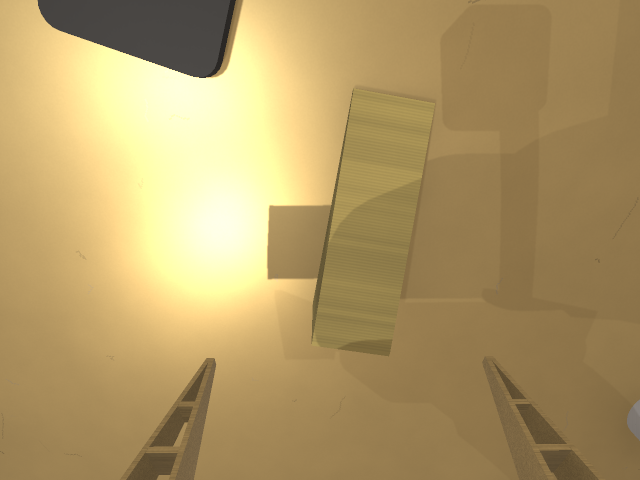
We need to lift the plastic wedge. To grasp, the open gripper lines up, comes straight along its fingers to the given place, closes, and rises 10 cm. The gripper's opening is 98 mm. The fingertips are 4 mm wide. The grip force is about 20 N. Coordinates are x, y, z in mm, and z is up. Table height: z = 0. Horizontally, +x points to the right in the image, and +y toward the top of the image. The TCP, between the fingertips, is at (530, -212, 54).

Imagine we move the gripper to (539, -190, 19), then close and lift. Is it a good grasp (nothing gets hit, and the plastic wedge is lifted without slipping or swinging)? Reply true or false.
true

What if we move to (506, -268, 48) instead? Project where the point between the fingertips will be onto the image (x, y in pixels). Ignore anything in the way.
(289, 456)

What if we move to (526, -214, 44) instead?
(337, 347)

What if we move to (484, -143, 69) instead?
(185, 185)
